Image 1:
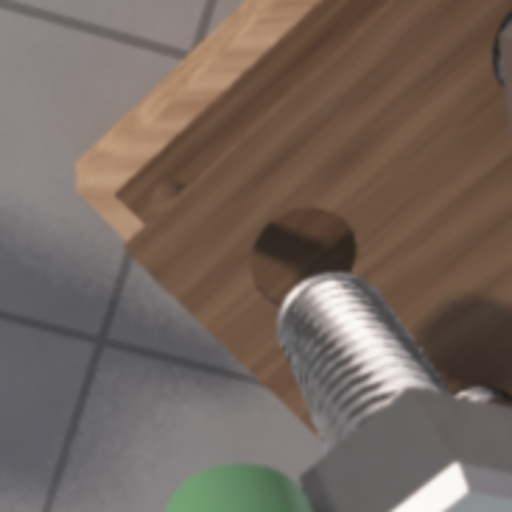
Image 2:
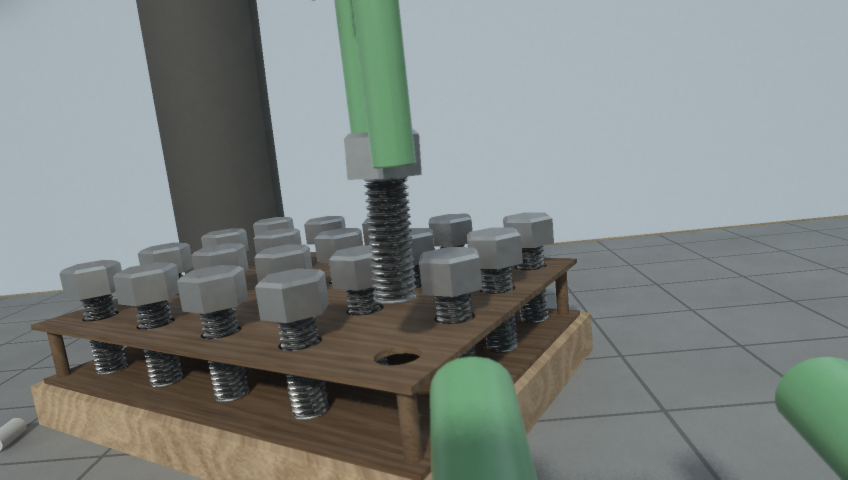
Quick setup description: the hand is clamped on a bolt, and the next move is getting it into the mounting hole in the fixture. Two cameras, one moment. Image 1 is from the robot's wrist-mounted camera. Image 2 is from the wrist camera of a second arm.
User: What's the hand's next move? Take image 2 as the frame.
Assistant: Tilt the bolt's rear end 2 deg left, pivoting on its tip. Move the bolt 1.1 mm left and 0.7 mm away from the camera. Then guide it straight in.
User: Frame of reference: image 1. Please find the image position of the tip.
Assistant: x=330, y=320
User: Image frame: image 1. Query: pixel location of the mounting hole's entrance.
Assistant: x=305, y=260
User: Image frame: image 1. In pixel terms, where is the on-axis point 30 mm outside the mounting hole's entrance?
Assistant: x=375, y=367
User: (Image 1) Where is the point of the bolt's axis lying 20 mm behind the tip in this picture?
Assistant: x=384, y=416
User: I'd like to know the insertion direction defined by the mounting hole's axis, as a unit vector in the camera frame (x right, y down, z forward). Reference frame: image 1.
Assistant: [0.00, -0.34, 0.94]
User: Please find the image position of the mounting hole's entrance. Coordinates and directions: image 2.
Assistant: x=397, y=355
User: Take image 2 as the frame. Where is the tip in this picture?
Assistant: x=395, y=298
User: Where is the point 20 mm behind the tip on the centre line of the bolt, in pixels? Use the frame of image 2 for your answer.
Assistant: x=389, y=225
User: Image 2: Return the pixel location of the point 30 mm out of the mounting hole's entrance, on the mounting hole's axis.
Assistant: x=385, y=249
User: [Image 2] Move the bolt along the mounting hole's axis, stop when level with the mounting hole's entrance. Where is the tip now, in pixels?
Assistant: x=401, y=356
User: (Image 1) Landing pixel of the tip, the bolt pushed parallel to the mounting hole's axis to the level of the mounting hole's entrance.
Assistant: x=297, y=267
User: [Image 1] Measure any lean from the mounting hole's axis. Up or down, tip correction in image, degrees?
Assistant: Down 2°
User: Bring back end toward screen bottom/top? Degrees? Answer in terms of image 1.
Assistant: Toward screen top, 2°
